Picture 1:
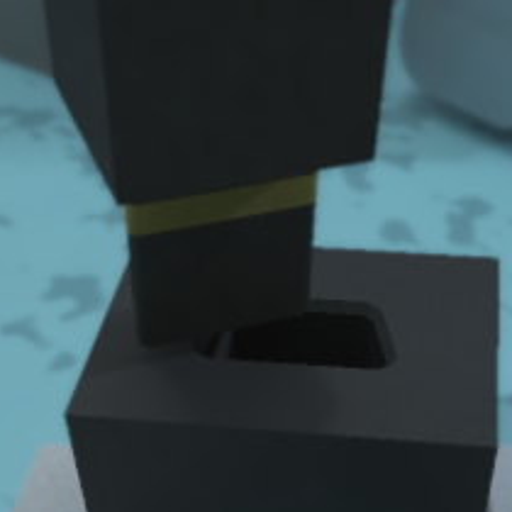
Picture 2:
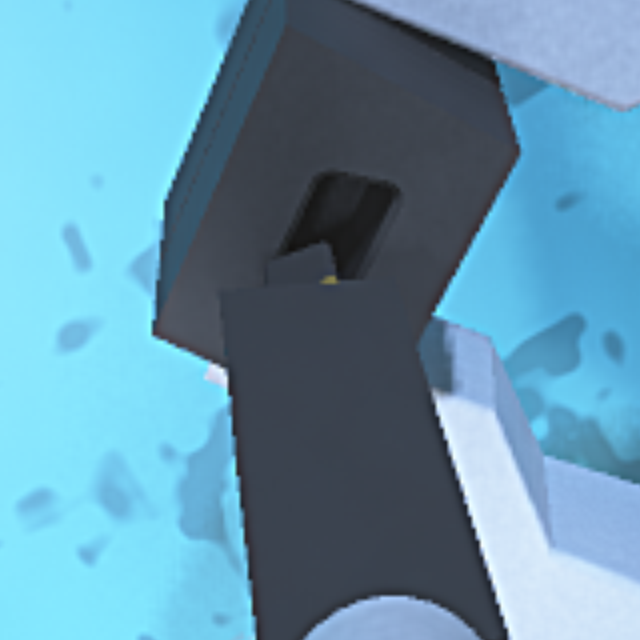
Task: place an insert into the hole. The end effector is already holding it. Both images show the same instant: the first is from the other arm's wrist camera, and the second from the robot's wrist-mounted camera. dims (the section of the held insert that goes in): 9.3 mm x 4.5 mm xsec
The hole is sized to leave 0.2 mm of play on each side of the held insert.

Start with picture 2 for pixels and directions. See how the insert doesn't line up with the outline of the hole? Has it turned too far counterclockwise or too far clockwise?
counterclockwise
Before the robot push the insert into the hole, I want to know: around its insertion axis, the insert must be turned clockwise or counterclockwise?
Clockwise
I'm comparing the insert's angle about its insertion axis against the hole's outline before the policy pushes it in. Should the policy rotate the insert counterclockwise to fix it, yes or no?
No.
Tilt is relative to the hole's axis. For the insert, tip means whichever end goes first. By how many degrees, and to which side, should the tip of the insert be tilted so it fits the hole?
4° to the right
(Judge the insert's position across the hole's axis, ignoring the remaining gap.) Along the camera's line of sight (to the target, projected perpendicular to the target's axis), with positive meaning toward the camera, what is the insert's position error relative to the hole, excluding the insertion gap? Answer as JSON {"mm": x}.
{"mm": -4}
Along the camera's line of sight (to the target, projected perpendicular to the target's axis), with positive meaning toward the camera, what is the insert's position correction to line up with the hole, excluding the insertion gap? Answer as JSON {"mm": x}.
{"mm": 4}
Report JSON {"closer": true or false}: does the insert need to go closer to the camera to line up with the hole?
{"closer": true}
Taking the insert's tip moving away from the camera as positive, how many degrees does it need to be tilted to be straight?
-2°
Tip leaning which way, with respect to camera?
Away from the camera.
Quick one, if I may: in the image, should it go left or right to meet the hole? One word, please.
right
